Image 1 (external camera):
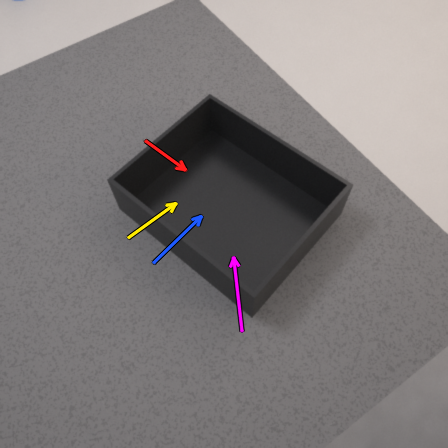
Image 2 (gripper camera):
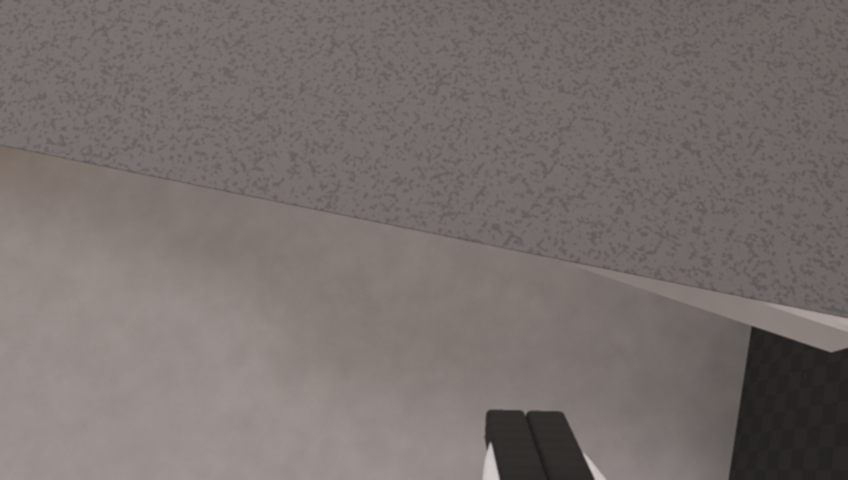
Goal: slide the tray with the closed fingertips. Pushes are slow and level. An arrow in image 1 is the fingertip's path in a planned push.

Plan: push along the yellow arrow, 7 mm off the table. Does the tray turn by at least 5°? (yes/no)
yes
